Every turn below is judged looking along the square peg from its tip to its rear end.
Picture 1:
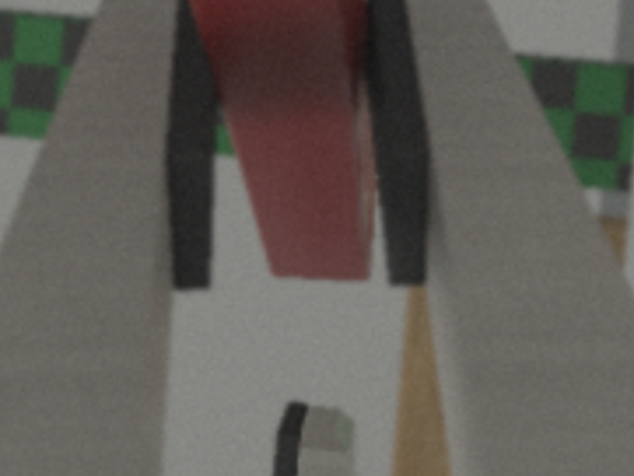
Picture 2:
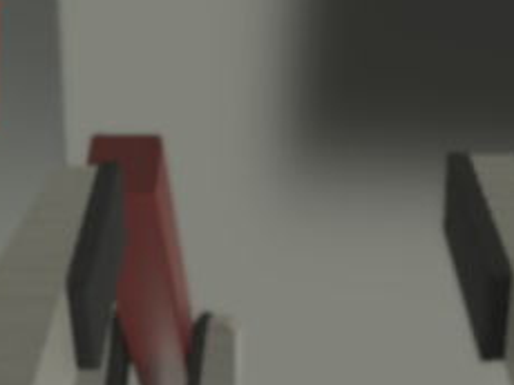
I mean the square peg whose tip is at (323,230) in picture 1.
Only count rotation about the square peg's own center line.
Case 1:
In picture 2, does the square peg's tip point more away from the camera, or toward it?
toward
